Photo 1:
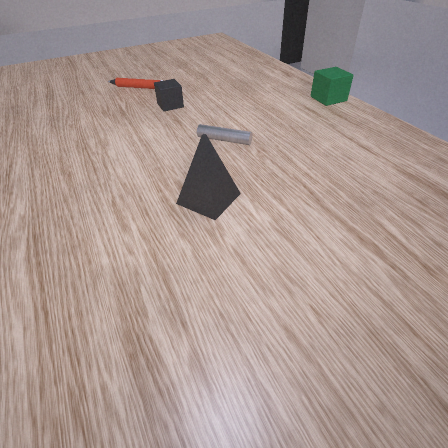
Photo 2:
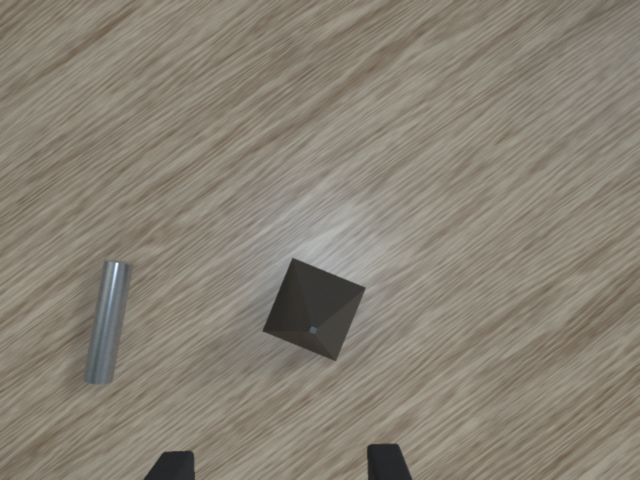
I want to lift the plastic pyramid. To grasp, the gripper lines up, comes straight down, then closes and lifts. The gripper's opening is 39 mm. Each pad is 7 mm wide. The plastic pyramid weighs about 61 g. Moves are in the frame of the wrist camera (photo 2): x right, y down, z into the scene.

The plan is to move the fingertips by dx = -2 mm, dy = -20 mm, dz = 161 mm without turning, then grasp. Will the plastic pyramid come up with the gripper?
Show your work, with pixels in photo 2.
Open fingertips: (263, 301) and (336, 298)
Their height above the table: 52 mm
Way in: clear.
The fingers overlap it by 6 mm from their tips.
They only catch its edge, so the first finger pushes it aside.
Answer: No
